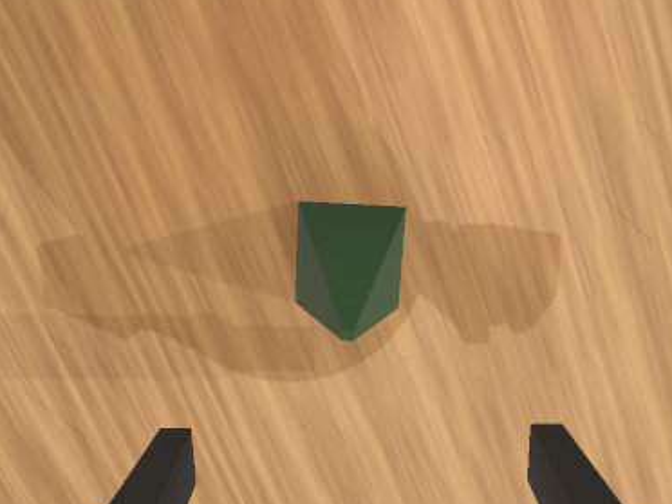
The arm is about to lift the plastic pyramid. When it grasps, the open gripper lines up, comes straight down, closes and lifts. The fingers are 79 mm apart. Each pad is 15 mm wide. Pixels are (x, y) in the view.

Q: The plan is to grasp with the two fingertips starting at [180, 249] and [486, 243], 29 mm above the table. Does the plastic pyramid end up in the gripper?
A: Yes
